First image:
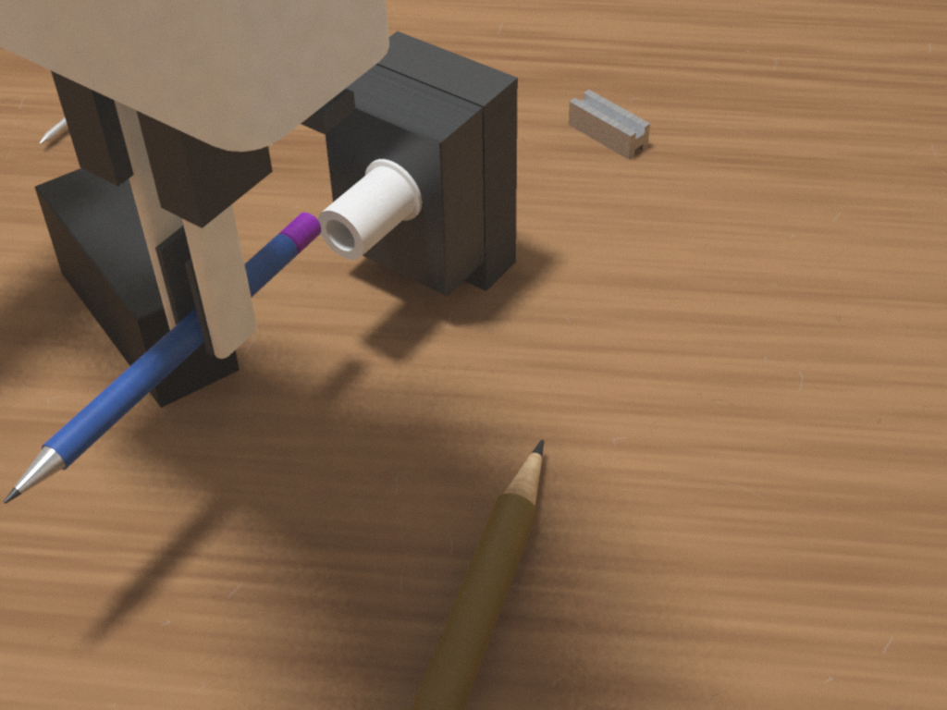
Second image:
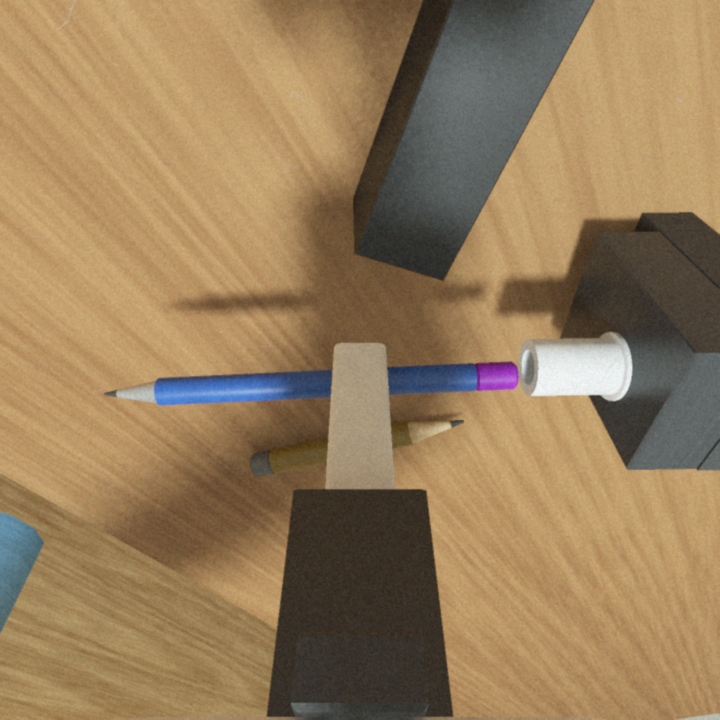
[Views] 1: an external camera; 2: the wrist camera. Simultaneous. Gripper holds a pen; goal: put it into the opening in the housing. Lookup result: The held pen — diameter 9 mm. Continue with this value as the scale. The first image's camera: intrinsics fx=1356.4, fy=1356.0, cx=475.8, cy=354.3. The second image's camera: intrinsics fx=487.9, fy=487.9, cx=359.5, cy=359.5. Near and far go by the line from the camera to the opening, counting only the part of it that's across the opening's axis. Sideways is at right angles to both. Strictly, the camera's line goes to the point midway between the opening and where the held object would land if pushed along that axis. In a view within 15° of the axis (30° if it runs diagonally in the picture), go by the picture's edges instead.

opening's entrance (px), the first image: (340, 235)
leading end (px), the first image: (312, 222)
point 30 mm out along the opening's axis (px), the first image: (279, 287)
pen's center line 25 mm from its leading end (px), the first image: (262, 267)
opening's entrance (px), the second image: (528, 367)
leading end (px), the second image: (515, 375)
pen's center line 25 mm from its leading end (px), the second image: (436, 378)
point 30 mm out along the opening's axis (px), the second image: (439, 368)
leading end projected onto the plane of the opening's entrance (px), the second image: (538, 374)
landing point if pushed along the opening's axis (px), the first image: (327, 209)
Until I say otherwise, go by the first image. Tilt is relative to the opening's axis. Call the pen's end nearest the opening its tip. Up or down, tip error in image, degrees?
Up 2°
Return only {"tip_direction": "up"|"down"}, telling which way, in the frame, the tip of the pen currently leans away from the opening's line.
{"tip_direction": "up"}
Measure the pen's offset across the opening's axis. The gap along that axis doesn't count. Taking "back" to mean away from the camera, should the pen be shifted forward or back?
back
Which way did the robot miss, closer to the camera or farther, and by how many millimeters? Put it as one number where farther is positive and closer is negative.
-3.7 mm
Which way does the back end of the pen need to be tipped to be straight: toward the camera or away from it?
The back end needs to be tipped away from the camera.
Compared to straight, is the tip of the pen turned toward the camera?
No
